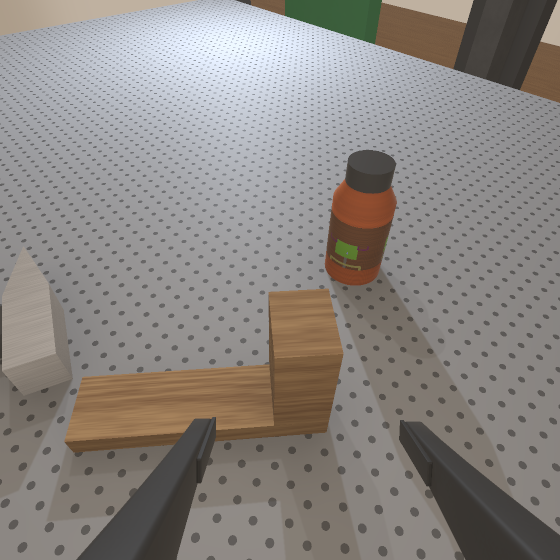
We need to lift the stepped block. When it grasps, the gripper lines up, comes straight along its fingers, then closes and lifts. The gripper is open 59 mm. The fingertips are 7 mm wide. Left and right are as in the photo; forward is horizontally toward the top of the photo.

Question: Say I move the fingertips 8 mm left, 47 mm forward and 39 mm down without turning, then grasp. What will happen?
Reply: It's held firmly, and lifts cleanly.
